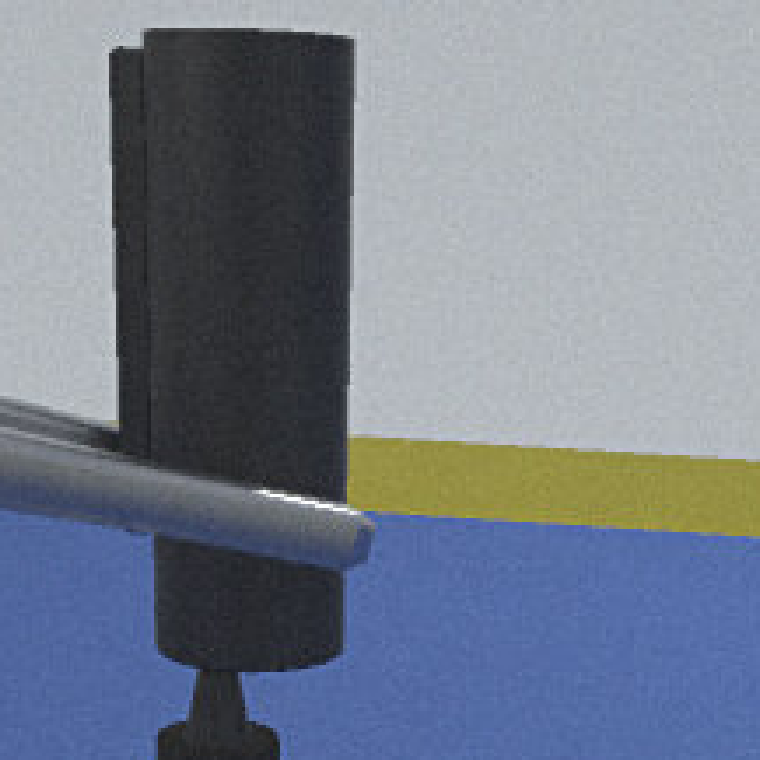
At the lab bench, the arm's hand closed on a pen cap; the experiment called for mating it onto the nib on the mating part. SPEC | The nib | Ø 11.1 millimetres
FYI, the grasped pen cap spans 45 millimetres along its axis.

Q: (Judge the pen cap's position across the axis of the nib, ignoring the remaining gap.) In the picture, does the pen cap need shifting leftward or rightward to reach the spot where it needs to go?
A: It needs shifting leftward.

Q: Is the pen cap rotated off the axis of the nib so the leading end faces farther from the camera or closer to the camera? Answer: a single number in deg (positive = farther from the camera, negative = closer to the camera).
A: -2.0
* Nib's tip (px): [218, 670]
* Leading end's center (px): [250, 649]
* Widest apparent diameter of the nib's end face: 41 px
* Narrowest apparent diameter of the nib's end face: 12 px
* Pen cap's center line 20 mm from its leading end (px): [249, 396]
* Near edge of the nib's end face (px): [217, 676]
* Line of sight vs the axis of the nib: 72.8°
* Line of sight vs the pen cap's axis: 75.5°
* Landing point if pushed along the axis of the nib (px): [250, 667]
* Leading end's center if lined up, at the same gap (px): [218, 651]
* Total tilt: 2.0°
